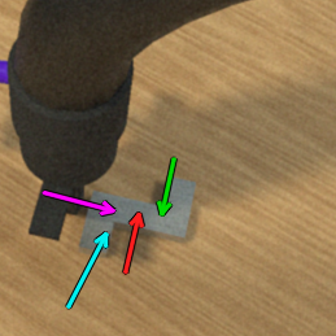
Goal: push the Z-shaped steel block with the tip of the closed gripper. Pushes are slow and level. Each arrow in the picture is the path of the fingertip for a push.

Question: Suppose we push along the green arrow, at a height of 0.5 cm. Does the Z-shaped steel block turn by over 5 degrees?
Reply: Yes.
